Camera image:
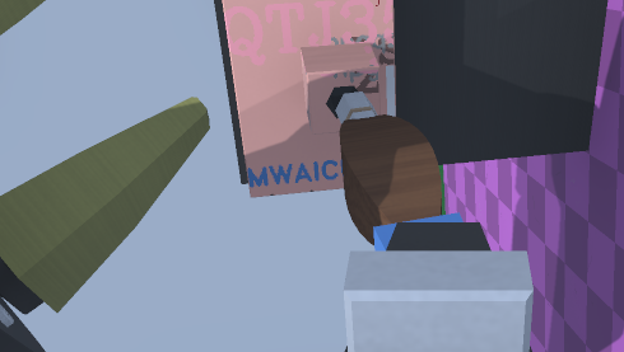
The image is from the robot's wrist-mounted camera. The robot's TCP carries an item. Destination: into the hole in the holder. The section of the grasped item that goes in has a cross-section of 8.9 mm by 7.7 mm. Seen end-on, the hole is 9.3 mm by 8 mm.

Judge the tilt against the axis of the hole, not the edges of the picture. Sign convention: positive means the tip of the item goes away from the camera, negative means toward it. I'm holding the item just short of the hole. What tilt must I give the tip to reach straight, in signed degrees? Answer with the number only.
2
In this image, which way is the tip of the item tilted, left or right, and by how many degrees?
Left, 4 degrees
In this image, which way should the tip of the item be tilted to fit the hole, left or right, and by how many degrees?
Right, 4 degrees
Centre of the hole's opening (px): (345, 102)
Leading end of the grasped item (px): (353, 107)
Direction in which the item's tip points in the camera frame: [-0.29, -0.60, 0.74]
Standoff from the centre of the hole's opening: 3.3 mm
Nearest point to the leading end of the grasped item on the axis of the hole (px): (347, 108)
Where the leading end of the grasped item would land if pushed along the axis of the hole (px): (351, 101)
